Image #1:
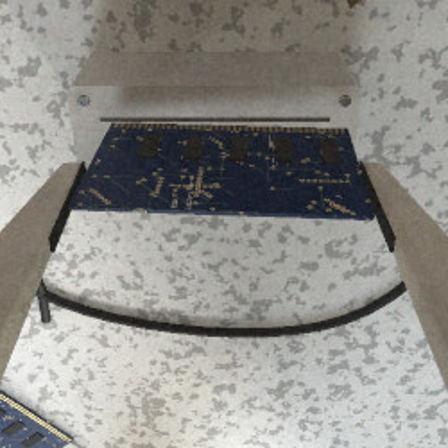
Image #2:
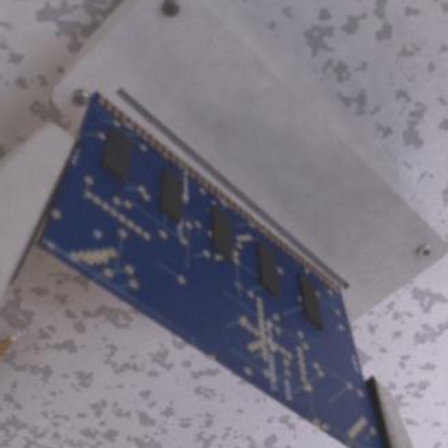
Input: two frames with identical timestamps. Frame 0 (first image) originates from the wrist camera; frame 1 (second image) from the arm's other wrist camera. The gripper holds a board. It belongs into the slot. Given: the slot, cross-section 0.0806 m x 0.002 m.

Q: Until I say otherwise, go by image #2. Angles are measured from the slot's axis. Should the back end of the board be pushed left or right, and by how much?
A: Left, 2.6°
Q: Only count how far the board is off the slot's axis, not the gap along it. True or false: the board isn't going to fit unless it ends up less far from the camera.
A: False
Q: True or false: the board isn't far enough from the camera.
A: True
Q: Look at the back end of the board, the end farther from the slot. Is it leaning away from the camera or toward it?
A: Away
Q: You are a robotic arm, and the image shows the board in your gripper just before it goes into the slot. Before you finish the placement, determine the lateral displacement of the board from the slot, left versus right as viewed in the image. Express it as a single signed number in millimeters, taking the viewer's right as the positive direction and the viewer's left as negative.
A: -3.4 mm
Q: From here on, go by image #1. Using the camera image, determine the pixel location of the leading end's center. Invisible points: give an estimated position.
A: (228, 127)
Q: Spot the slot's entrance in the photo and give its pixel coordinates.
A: (215, 119)
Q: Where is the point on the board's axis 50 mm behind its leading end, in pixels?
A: (219, 211)
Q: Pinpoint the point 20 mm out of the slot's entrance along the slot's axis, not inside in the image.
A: (214, 146)
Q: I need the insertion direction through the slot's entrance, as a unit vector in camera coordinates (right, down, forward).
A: [0.00, -0.46, 0.89]
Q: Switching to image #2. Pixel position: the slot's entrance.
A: (243, 198)
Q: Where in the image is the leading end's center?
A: (228, 200)
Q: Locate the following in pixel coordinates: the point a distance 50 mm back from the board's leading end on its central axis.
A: (237, 368)
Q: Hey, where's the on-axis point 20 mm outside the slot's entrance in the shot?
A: (243, 246)
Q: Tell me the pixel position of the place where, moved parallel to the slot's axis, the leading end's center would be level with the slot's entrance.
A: (229, 186)
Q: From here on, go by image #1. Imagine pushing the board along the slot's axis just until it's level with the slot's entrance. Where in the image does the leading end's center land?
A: (228, 119)
